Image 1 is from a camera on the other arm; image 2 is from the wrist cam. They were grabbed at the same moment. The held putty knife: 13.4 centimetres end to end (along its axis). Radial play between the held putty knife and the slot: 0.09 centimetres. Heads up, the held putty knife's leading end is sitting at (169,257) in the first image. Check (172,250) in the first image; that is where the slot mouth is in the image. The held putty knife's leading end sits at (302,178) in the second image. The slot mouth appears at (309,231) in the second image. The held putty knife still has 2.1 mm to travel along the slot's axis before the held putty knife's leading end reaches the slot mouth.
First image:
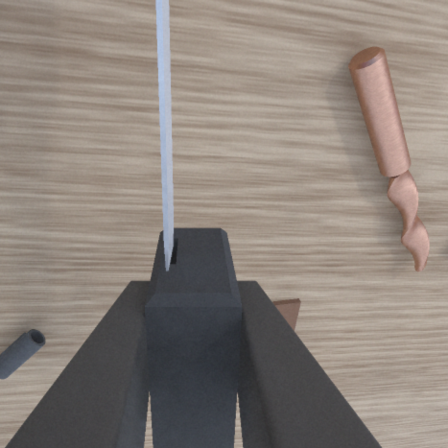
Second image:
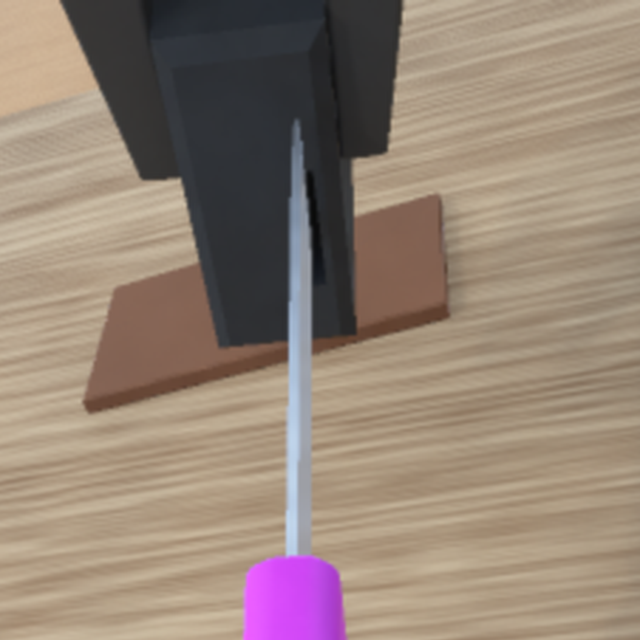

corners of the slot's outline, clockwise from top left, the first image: (168,238), (178,238), (176,264), (164,264)
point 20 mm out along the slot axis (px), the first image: (170,180)
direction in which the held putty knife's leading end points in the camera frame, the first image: [0.00, 0.90, 0.44]
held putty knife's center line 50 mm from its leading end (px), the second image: (300,454)
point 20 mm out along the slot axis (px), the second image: (309,329)
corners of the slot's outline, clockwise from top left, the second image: (291,172), (312,170), (326,284), (307,286)
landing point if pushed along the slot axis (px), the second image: (302,168)
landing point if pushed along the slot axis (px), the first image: (170,264)

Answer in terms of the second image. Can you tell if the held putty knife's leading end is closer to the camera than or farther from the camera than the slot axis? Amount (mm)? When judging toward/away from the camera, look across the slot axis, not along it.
closer, 10 mm

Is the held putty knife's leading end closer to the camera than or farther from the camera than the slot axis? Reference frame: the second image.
closer

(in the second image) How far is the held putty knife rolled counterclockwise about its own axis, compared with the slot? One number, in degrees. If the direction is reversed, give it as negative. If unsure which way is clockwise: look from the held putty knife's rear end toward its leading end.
-2
